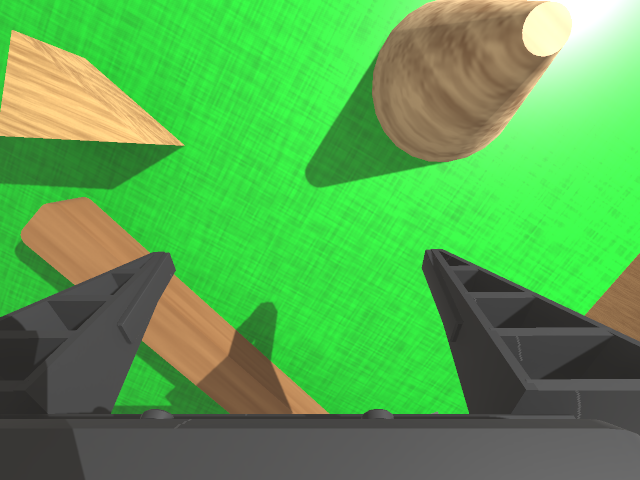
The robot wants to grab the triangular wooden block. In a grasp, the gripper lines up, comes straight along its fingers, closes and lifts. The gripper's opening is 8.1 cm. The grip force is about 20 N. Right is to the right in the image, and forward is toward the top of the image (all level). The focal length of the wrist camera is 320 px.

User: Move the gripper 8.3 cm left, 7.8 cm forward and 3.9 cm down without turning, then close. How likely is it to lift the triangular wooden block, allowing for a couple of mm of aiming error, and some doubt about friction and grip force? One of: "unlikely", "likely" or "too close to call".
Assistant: unlikely
